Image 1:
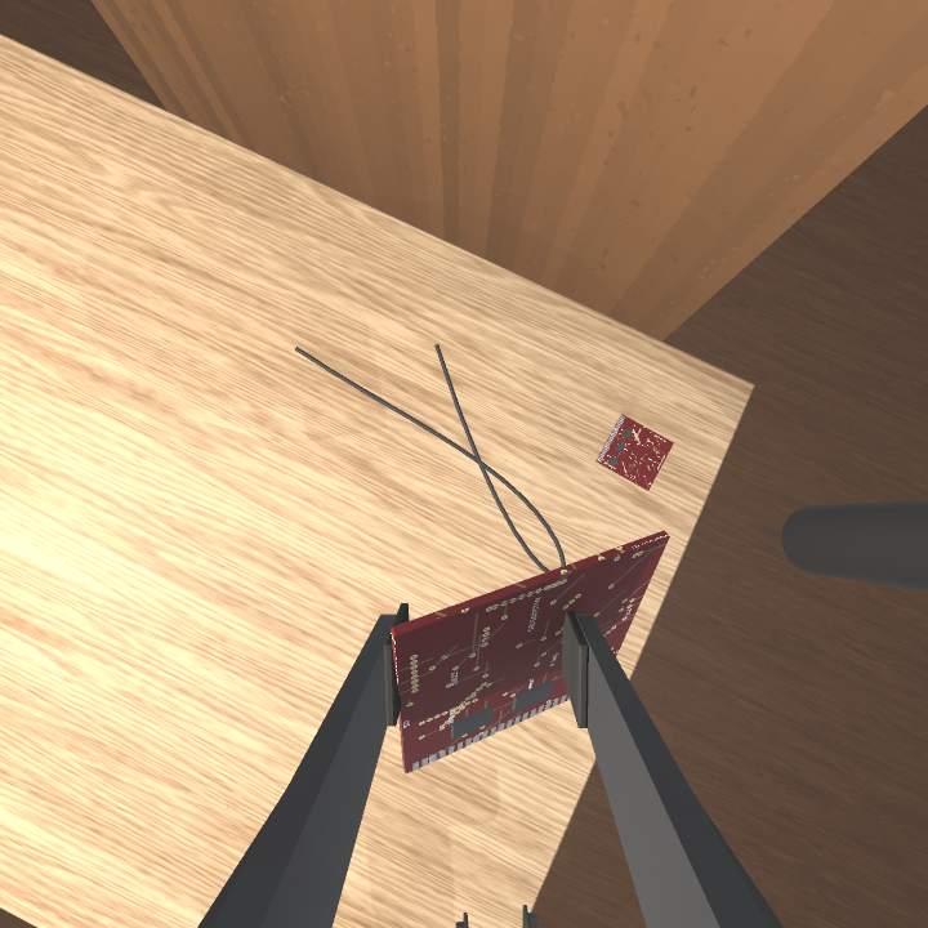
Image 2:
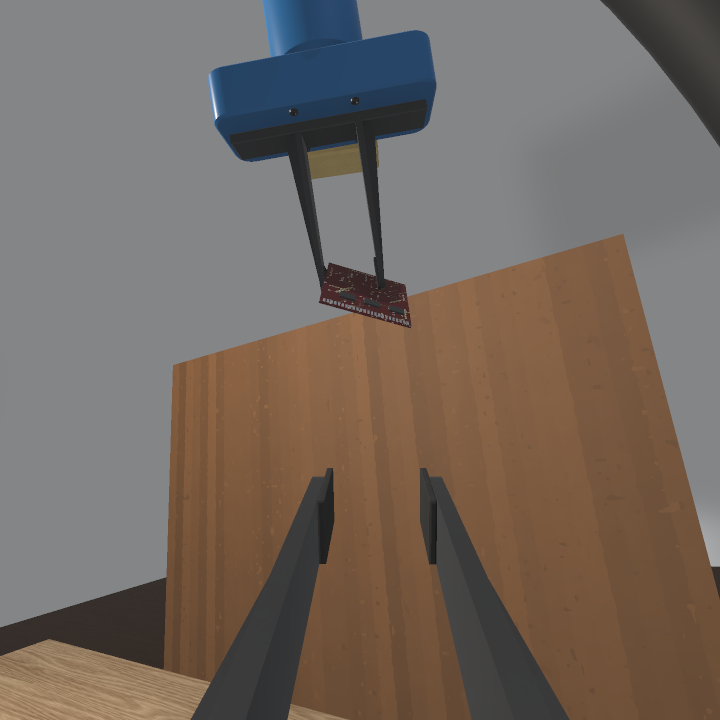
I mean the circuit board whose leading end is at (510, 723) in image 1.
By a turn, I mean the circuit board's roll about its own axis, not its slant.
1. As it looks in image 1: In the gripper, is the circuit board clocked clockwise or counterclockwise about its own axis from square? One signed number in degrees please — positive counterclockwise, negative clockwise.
+25
